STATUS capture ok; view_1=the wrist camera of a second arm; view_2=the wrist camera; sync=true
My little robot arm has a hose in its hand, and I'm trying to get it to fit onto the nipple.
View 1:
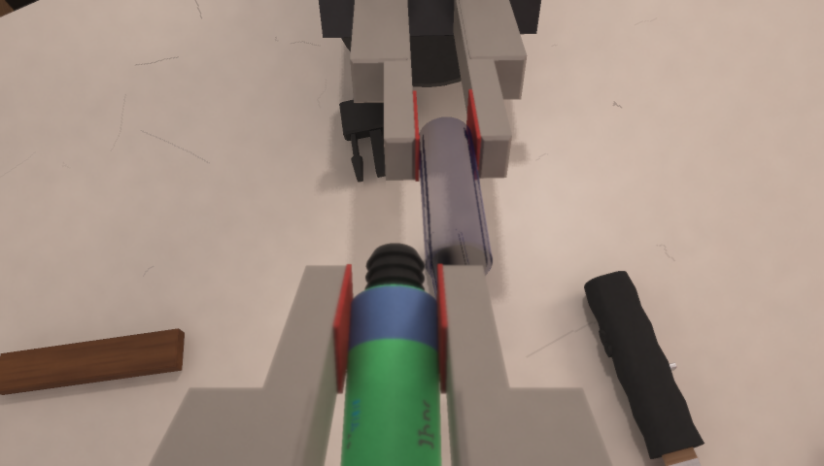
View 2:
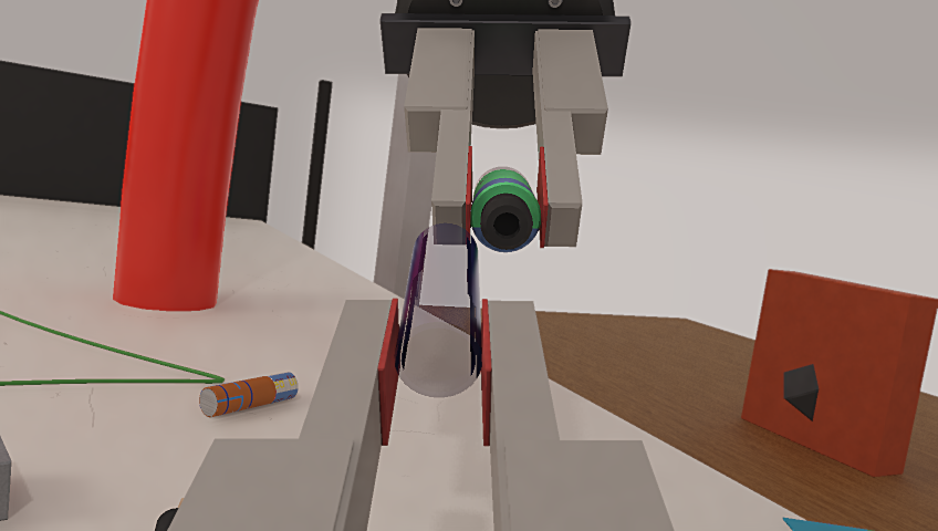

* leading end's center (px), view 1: (459, 264)
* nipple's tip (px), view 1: (395, 255)
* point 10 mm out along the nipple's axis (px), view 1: (396, 219)
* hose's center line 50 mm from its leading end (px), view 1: (445, 140)
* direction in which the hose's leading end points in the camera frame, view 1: [0.03, 0.71, -0.71]
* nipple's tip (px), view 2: (506, 225)
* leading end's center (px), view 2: (445, 253)
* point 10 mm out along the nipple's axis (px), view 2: (507, 232)
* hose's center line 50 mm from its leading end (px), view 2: (438, 360)
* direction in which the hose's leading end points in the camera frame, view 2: [-0.01, -0.41, 0.91]
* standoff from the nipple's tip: 0.002 m
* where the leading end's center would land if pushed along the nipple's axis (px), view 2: (446, 251)
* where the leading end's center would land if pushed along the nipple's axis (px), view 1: (459, 270)
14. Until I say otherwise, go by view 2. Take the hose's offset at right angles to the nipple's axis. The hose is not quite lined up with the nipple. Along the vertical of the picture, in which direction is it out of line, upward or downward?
Downward
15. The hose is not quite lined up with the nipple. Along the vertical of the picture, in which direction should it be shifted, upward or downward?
Upward
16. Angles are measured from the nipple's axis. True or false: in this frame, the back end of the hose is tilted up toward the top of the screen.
False
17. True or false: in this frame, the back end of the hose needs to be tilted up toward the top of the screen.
True
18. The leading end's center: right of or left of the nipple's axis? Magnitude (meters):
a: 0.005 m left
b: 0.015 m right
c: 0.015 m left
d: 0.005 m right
c
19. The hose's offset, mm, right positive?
-15 mm
